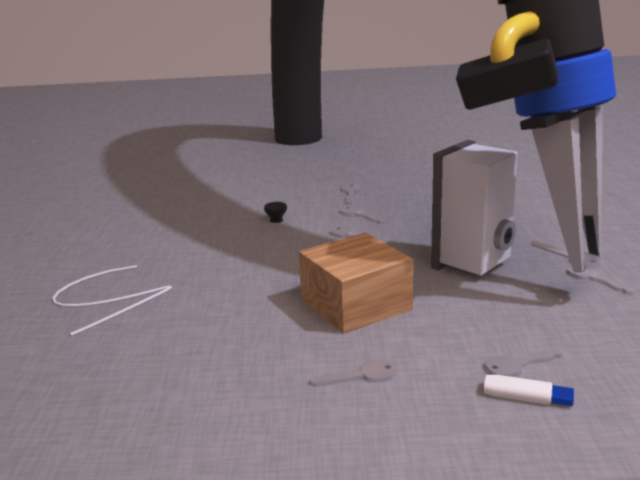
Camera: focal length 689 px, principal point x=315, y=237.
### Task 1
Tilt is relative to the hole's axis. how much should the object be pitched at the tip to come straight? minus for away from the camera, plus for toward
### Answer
+4°
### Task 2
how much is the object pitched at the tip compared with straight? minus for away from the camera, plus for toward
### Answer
-4°
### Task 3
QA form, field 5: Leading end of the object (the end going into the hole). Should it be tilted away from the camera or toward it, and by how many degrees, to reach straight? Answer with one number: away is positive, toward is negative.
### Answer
-4°
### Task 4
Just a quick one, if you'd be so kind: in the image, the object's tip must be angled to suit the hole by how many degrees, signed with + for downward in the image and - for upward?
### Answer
+4°
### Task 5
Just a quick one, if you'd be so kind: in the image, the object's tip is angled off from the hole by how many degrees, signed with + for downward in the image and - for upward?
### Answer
-4°
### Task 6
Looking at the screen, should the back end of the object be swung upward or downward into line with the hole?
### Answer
upward
